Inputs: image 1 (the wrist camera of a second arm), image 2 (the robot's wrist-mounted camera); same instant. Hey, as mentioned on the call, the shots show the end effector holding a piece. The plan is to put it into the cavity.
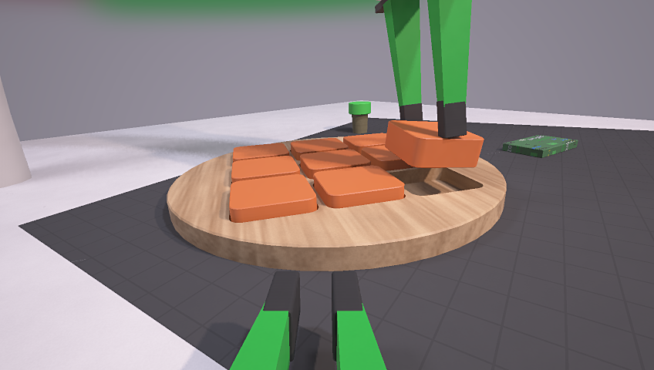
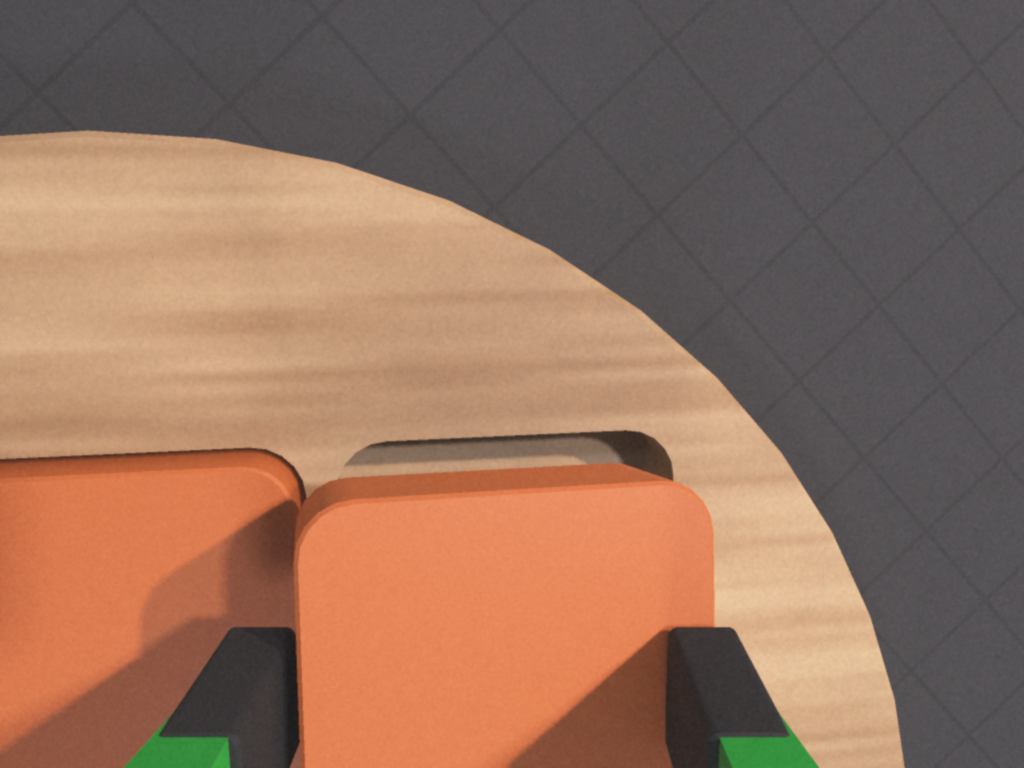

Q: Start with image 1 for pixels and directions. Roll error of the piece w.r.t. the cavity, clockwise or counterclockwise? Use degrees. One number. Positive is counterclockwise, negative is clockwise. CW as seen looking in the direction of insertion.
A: -0.7
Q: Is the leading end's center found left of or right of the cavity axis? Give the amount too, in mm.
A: left, 4 mm
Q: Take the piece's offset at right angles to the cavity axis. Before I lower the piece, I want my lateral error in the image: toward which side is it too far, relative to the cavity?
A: The left.
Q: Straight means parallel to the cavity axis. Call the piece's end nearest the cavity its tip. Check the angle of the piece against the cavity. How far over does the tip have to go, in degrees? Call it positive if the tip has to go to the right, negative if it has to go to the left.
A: +8.0°
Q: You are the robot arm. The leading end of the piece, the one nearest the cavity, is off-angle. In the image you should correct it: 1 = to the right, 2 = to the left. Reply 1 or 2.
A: 1
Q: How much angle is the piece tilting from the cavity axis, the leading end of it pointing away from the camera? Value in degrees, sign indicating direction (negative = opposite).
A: 0.8
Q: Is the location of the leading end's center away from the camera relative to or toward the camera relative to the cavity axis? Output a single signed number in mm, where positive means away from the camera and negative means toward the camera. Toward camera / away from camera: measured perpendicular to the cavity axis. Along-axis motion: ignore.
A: 5
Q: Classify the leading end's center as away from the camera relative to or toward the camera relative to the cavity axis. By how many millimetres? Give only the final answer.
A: away, 5 mm
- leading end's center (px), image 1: [427, 155]
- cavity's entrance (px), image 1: [431, 179]
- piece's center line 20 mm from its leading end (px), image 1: [433, 129]
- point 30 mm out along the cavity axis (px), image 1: [434, 140]
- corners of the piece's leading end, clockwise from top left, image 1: [381, 145], [439, 146], [480, 167], [412, 168]
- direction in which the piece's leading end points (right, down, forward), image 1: [-0.08, 0.92, 0.39]
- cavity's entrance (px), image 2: [511, 599]
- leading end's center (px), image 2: [486, 650]
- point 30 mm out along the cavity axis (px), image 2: [543, 685]
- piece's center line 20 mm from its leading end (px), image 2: [518, 701]
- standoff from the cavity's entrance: 17 mm
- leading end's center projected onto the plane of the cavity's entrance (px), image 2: [474, 604]
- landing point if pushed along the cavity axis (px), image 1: [426, 177]
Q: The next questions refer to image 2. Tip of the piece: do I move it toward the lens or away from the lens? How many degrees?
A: Toward the lens, 4.8°
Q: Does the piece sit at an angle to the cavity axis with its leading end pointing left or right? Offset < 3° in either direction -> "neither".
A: left
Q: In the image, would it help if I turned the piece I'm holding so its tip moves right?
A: Yes
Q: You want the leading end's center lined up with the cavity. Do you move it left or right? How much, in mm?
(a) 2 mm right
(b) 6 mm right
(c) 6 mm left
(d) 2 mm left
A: b
